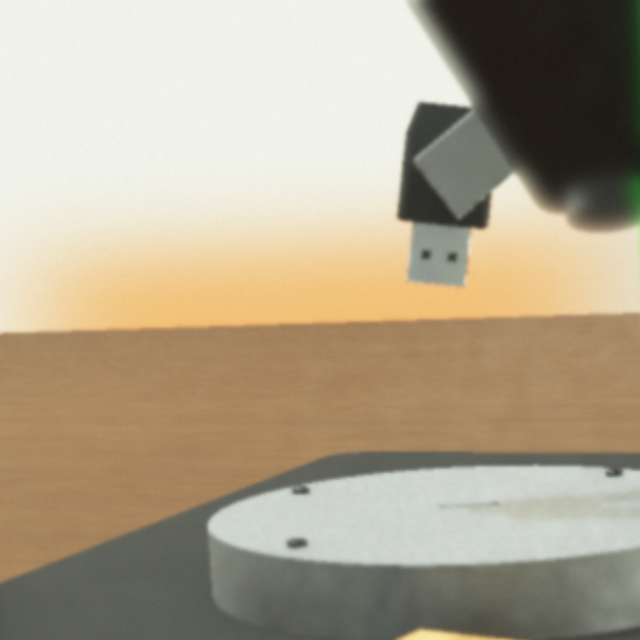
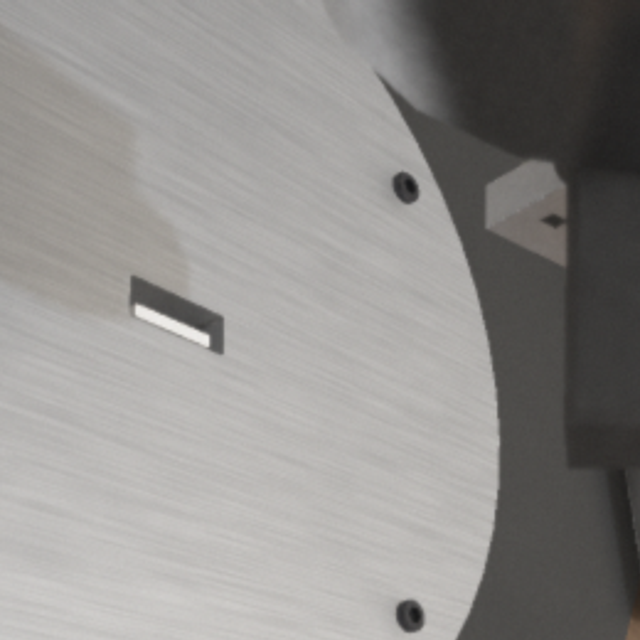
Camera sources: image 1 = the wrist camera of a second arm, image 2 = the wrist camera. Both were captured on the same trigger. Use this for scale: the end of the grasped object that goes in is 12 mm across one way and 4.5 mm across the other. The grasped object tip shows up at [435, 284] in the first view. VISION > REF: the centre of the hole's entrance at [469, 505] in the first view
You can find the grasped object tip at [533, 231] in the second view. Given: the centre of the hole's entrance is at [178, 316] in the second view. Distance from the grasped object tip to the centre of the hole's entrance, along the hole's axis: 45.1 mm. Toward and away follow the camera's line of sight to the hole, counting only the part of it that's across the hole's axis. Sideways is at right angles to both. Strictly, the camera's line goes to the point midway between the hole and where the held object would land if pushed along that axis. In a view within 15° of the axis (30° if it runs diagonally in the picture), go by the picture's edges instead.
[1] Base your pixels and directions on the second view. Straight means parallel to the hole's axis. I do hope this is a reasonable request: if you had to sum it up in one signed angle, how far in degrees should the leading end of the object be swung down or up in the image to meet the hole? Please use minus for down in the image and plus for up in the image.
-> +3°
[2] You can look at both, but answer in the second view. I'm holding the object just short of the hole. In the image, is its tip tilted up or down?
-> Down
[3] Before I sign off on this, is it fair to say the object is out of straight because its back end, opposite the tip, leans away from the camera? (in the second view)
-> No
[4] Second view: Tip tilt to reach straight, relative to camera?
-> 9° toward the camera.
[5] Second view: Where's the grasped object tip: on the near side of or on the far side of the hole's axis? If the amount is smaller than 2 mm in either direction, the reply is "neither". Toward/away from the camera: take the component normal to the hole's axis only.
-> neither
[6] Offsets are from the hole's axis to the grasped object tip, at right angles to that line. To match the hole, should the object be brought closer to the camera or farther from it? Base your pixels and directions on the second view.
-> Closer
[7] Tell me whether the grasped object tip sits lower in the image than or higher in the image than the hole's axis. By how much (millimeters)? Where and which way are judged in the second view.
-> lower, 6.4 mm
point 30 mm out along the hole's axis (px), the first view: [463, 359]
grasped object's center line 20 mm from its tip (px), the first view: [446, 184]
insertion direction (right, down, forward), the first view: [0.05, 0.98, 0.18]
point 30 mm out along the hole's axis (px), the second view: [379, 222]
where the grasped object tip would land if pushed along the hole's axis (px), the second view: [213, 368]
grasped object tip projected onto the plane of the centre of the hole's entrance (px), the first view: [445, 502]
